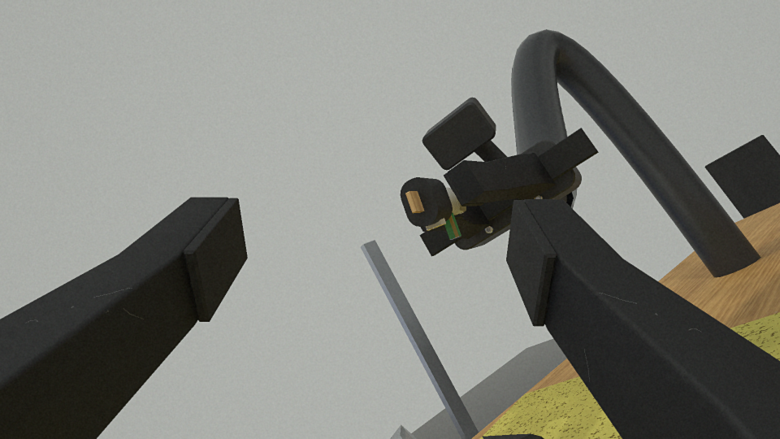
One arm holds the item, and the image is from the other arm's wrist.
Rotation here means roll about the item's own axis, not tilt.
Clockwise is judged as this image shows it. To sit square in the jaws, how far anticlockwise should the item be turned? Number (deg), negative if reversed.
11

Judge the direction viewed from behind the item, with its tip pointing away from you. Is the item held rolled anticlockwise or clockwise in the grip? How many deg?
11° anticlockwise

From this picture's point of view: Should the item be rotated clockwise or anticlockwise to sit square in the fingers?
Anticlockwise
